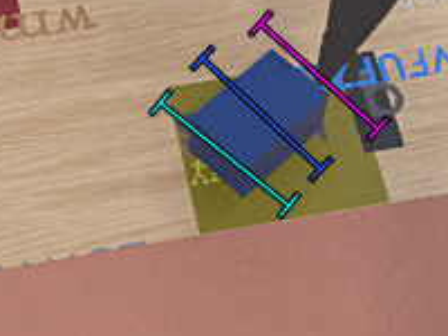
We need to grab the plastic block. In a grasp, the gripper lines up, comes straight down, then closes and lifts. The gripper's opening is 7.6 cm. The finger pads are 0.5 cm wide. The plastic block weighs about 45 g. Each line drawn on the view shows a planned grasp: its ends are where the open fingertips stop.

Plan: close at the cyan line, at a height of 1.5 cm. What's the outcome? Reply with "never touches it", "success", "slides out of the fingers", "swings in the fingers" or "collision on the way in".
success
